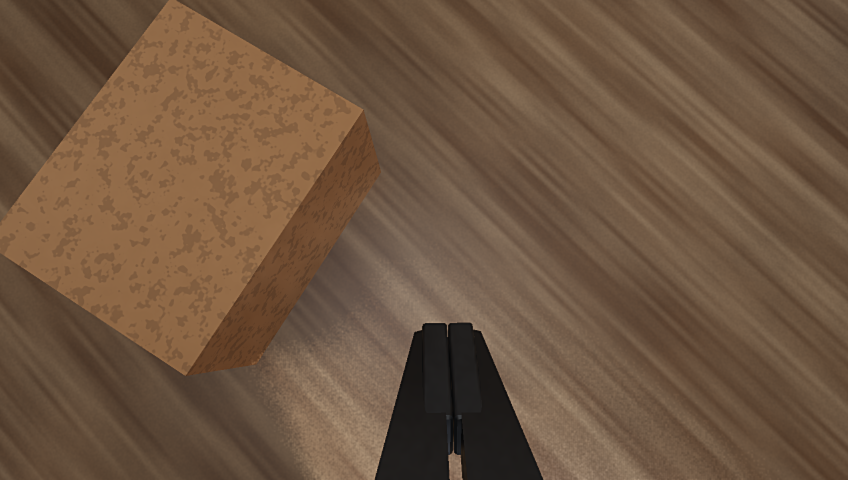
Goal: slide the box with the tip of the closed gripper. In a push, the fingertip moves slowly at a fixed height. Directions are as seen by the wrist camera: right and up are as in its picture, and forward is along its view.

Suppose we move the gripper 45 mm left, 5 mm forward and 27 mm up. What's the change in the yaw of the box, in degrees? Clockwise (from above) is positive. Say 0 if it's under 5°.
0

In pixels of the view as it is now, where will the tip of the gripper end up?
[254, 219]

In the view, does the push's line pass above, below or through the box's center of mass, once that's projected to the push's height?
Through it

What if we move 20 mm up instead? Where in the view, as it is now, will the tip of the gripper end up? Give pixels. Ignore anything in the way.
[447, 248]

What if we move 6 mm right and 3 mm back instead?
[473, 342]

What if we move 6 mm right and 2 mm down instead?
[472, 348]

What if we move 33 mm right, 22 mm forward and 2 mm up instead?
[570, 315]

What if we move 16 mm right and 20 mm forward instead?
[504, 325]
